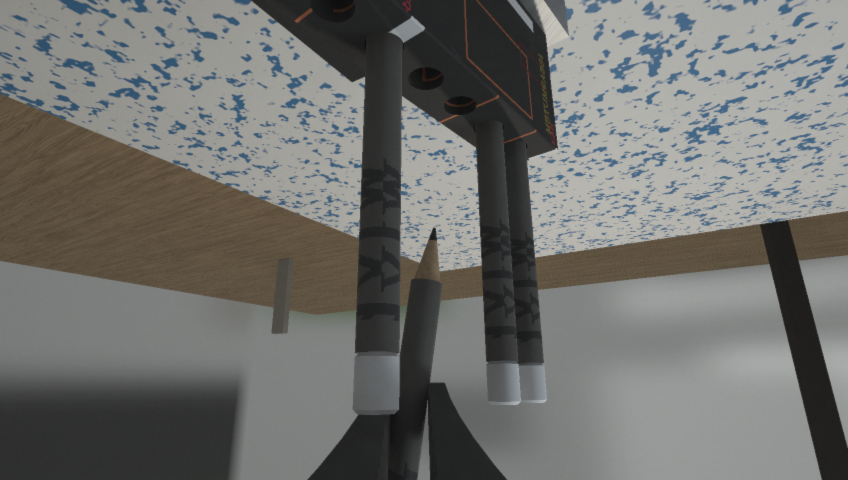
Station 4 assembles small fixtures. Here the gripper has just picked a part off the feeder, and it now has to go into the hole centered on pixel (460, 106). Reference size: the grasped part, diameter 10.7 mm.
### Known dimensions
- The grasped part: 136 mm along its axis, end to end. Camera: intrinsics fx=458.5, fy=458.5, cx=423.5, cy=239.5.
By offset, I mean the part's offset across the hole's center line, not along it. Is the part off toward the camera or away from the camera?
away from the camera

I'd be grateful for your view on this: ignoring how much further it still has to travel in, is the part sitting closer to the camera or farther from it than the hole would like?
farther

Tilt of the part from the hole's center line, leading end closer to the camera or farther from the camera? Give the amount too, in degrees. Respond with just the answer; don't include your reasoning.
0.6° farther

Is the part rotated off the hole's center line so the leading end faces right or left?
right

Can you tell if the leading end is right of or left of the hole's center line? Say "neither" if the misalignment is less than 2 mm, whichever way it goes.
left

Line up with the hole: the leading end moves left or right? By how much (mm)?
10.2 mm right
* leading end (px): [434, 228]
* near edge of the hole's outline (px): [460, 96]
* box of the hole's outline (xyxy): [443, 96, 476, 115]
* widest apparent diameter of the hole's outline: 33 px
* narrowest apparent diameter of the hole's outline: 19 px
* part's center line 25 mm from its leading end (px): [424, 298]
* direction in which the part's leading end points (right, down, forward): [0.14, -0.94, 0.30]
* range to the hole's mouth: 17.4 cm
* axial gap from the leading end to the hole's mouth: 44.3 mm
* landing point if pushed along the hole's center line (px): [432, 116]
